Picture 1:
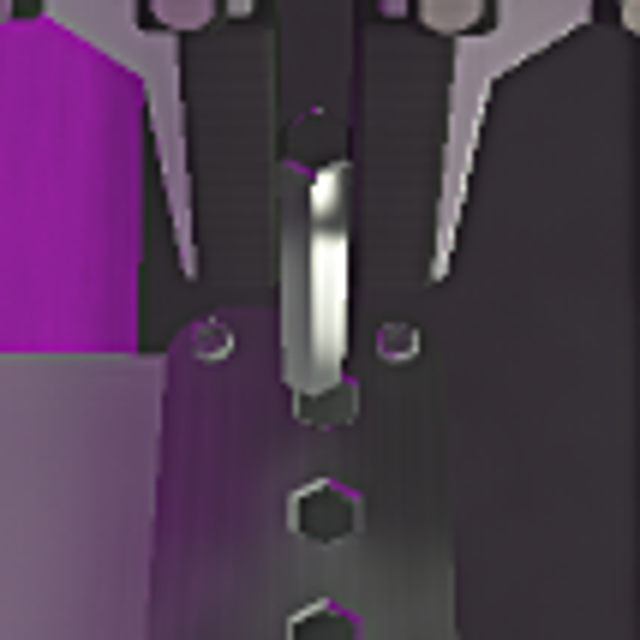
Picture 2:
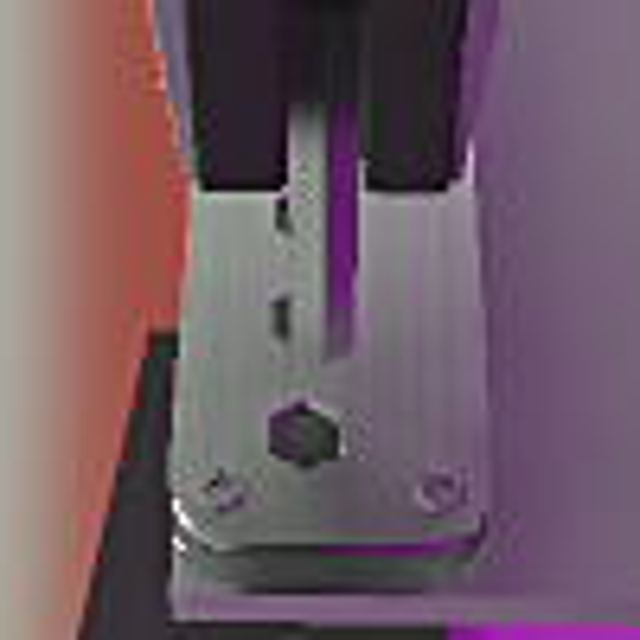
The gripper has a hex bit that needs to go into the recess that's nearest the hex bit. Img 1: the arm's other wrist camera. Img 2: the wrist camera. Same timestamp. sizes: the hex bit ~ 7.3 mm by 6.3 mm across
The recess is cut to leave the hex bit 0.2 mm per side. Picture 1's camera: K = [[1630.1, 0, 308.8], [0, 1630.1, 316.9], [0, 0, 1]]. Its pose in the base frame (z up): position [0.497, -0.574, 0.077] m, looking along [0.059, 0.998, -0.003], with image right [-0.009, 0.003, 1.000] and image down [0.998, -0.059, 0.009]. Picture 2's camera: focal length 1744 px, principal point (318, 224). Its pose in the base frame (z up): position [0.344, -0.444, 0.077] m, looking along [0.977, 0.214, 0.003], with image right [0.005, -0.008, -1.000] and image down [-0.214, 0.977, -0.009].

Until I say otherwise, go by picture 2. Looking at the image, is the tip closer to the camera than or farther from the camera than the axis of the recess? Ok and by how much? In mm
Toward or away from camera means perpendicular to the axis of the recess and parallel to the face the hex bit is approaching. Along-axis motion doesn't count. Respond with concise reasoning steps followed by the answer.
Picture 2: tip at (323, 340), recess at (306, 434)
Picture 1: tip at (312, 369), recess at (326, 398)
Let g be the gap along the axis, d the offset away from picture 2's camera, and s the offset to the right in picture 2
s ≈ 1.7 mm
In picture 2 it looks 9.3 mm out along the axis: 0.54 g + 0.84 d - 0.01 s = 9.3
In picture 1 it looks 3.2 mm out along the axis: 0.53 g - 0.85 d - 0.02 s = 3.2
Solving: g = 11.8 mm, d = 3.5 mm
Final answer: Farther, 3.5 mm
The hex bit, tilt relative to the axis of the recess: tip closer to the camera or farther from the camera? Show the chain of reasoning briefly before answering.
If it were straight, the hex bit would be seen about 36° from end-on
It's seen about 43° from end-on
Its back end leans 43 - 36 = 7° farther from the camera, so its tip points closer to the camera
Final answer: Closer
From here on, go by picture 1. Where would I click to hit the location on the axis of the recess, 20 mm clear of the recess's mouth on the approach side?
(328, 300)
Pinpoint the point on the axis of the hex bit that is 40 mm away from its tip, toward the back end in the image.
(315, 171)
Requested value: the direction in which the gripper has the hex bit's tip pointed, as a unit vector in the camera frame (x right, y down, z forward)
[-0.01, 0.47, 0.88]
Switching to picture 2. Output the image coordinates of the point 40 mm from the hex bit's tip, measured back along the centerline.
(324, 21)
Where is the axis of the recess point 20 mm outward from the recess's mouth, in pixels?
(305, 320)
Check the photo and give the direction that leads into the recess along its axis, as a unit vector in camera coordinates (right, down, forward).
[0.00, 0.64, 0.77]
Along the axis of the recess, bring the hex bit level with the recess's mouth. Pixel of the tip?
(322, 406)
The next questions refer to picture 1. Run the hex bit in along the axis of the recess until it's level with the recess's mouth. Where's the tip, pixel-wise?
(311, 424)
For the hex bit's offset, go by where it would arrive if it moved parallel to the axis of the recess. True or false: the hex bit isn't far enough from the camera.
True
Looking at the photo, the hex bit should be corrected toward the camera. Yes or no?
No
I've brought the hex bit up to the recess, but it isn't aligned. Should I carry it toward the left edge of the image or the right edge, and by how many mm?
The right edge, 1.7 mm
